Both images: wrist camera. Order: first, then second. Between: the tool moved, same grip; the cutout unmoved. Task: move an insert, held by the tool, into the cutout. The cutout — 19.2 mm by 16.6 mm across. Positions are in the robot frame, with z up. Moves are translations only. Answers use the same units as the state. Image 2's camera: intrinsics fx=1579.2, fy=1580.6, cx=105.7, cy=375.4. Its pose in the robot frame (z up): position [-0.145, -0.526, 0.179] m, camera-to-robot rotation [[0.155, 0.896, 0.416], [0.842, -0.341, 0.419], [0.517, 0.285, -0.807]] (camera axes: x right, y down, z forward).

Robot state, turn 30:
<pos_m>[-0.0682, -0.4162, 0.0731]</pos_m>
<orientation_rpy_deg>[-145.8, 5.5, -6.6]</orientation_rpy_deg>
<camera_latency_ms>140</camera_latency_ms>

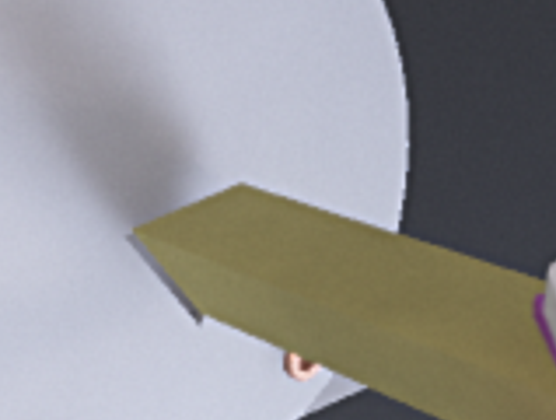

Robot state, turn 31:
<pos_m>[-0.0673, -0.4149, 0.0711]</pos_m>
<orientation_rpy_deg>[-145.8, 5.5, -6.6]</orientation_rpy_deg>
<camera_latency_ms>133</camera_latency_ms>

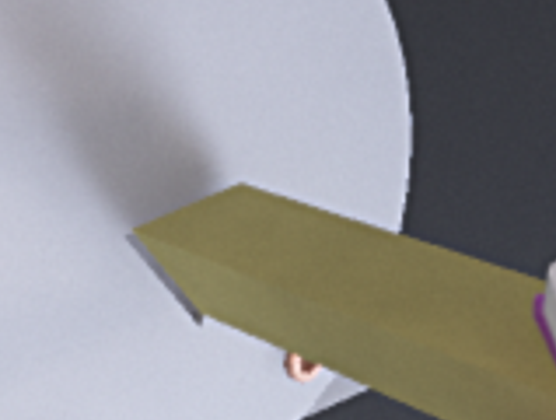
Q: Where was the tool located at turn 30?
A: [-0.0682, -0.4162, 0.0731]
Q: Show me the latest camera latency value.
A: 133 ms
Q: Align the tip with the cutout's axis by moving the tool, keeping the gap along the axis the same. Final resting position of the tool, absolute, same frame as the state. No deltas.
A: [-0.0651, -0.4142, 0.0711]
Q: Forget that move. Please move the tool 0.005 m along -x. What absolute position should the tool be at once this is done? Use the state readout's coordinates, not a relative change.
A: [-0.0723, -0.4149, 0.0711]
